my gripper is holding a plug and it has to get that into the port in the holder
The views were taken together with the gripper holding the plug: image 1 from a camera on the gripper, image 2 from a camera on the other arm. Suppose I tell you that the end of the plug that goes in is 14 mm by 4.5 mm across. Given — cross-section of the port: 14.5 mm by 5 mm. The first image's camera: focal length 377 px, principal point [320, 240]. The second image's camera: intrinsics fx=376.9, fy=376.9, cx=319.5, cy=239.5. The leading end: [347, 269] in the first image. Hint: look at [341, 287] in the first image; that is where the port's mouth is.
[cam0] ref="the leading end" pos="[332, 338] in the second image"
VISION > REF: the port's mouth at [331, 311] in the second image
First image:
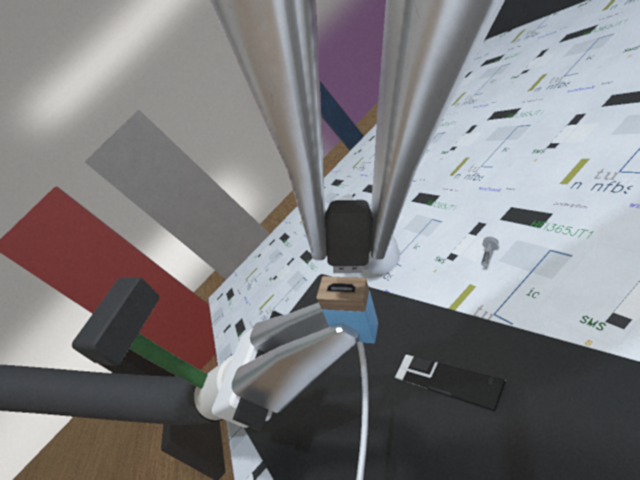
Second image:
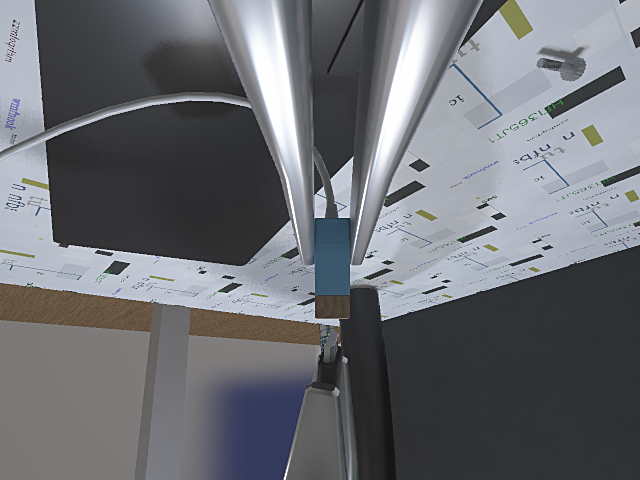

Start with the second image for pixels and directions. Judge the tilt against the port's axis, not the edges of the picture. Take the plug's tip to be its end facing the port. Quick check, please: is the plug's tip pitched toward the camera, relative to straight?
Yes

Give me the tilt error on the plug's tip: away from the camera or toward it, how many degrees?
Toward the camera, 13°

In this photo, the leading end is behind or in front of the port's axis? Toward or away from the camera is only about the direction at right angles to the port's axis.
behind

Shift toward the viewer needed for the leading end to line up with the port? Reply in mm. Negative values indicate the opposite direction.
6.2

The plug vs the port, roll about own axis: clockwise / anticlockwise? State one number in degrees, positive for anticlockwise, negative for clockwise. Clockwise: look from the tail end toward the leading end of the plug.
12

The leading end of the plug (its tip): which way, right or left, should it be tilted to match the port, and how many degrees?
Left, 4°

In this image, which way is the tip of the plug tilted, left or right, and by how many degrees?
Right, 4 degrees

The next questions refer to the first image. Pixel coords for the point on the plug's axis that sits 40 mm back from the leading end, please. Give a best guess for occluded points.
[348, 213]

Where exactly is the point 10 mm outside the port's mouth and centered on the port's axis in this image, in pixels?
[337, 275]

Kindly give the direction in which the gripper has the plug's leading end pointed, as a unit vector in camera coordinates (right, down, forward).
[0.04, 0.63, 0.77]

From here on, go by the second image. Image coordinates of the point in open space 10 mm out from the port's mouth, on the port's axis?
[331, 333]

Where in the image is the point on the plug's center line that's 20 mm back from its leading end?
[329, 374]

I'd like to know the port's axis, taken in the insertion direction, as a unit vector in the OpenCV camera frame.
[0.00, -1.00, -0.06]

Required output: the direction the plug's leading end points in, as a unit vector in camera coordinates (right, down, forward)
[0.05, -0.96, -0.28]

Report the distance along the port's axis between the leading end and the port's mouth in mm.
14.1 mm

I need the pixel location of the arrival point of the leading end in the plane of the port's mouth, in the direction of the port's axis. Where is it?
[332, 308]

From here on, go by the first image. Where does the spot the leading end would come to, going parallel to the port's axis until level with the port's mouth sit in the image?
[353, 287]

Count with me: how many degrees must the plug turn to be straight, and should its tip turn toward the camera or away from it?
8 degrees, toward the camera.

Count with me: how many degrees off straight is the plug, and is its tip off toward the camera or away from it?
8 degrees, away from the camera.
